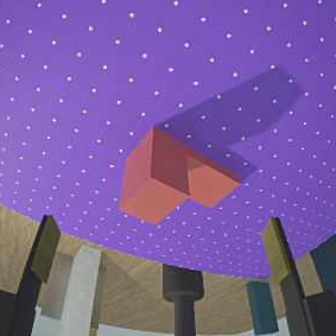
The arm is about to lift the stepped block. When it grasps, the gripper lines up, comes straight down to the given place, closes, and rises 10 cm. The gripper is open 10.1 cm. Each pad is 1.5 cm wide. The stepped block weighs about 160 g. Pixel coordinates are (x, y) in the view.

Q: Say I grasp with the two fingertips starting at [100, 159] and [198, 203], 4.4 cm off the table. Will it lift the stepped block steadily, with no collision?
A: Yes.
